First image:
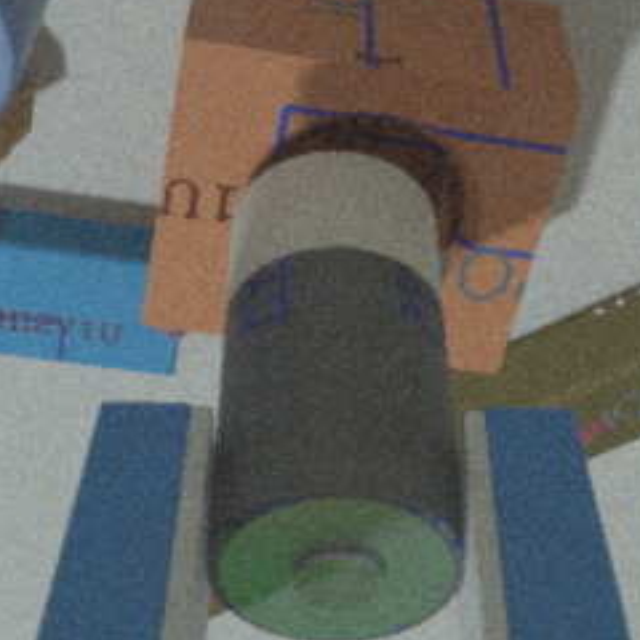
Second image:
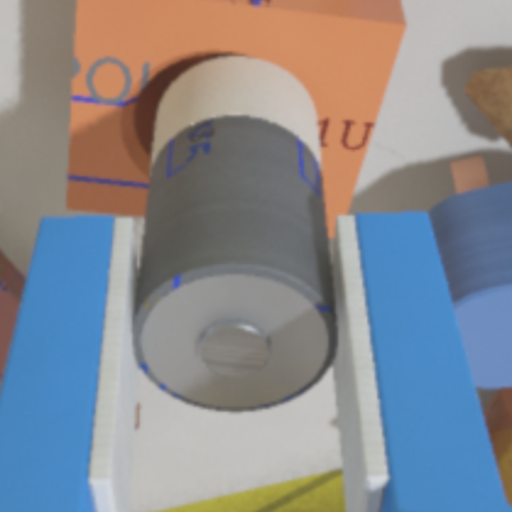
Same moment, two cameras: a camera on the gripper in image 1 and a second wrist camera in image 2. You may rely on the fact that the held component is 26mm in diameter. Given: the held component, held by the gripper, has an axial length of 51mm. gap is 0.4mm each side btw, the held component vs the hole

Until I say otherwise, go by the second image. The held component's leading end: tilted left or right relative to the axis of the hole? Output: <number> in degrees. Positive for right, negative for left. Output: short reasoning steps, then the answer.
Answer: Leading end at (236, 126)
50 mm back along its center line: (234, 345)
If it were straight, that would be at (241, 370)
The difference has a component of 6.7 px left
At about 7.9 px/mm, that's 6.7 / 7.9 = 0.8 mm
Its tail end leans asin(0.8 / 50) = 1° that way, so its leading end points right
Answer: 1
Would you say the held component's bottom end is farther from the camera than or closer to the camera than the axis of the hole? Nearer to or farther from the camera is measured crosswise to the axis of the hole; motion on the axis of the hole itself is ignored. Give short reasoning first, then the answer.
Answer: The second image: leading end at (236, 126), hole at (214, 129)
The first image: leading end at (334, 227), hole at (362, 212)
Let g be the gap along the axis, d the offset away from the second image's camera, and s the offset to the right in the second image
s ≈ 3.6 mm
In the second image it looks -0.5 mm out along the axis: 0.62 g + 0.78 d - 0.01 s = -0.5
In the first image it looks 1.9 mm out along the axis: 0.6 g - 0.8 d - 0.03 s = 1.9
Solving: g = 1.2 mm, d = -1.6 mm
Answer: Closer
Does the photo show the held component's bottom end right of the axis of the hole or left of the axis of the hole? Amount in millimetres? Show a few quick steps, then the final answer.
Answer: Leading end at (236, 126), hole at (214, 129)
Gap along the axis ≈ 1.3 mm
Pushed straight in, it lands at (236, 121)
Its miss has a component of 22.1 px right
Scale that way ≈ 6.13 px/mm
Offset = 22.1 / 6.13 = 3.6 mm
Answer: 3.6 mm right
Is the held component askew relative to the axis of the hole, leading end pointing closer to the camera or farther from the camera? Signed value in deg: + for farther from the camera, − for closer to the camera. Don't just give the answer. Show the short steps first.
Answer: Leading end at (236, 126)
50 mm back along its center line: (234, 345)
If it were straight, that would be at (241, 370)
The difference has a component of 24.1 px closer to the camera
At about 5.0 px/mm, that's 24.1 / 5.0 = 4.8 mm
Its tail end leans asin(4.8 / 50) = 6° that way, so its leading end points farther from the camera
Answer: 6
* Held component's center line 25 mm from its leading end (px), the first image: (335, 378)
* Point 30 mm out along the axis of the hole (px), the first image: (364, 376)
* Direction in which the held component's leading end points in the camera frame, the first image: [-0.02, -0.58, 0.81]
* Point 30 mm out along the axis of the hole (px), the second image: (213, 260)
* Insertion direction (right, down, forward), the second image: [0.00, -0.71, 0.70]
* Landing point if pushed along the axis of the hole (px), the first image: (334, 221)
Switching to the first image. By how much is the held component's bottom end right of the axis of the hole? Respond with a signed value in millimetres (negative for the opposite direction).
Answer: -3.6
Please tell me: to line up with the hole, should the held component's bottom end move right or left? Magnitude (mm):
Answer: 3.6 mm right
